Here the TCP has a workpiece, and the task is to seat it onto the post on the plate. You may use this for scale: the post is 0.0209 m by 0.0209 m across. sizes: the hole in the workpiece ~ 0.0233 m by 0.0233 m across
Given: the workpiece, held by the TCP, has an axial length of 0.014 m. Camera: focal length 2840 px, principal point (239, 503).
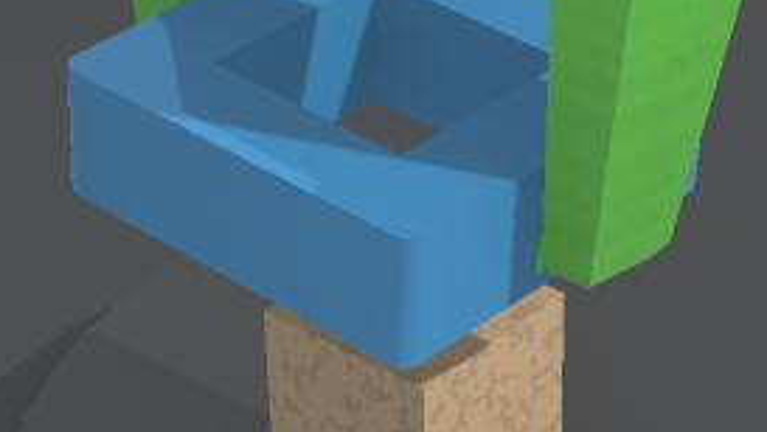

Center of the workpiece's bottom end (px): (383, 187)
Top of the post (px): (413, 301)
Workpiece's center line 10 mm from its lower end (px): (387, 97)
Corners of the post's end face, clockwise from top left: (263, 311), (403, 221), (563, 292), (423, 389)
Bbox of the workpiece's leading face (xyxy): [63, 29, 703, 376]
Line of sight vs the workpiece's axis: 58°
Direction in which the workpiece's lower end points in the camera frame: [-0.01, 0.78, 0.63]
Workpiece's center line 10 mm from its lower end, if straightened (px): (380, 96)
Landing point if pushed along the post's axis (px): (387, 296)
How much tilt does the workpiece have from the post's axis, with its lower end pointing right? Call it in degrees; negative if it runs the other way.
-4
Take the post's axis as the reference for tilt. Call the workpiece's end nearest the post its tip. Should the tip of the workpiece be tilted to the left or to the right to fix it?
The tip should be tilted to the right.
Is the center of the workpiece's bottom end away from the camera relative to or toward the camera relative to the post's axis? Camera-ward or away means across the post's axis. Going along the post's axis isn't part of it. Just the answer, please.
Away
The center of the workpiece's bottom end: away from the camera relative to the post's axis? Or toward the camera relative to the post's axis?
Away
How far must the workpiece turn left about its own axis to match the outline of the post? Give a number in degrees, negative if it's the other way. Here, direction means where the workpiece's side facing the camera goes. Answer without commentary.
0
